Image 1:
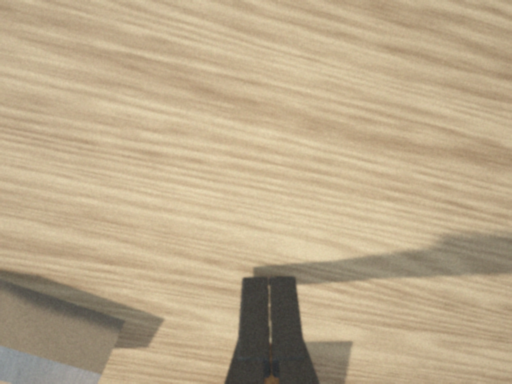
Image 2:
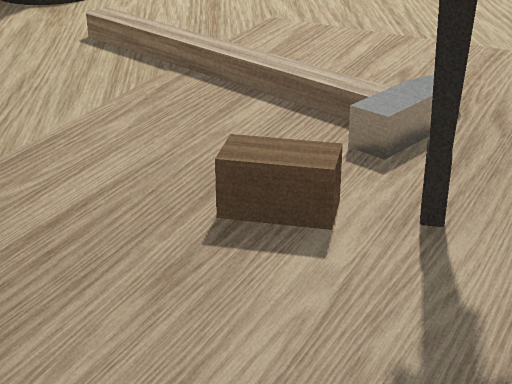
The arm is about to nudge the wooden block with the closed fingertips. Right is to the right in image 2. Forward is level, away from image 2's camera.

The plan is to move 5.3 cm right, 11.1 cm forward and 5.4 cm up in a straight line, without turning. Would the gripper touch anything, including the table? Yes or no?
No
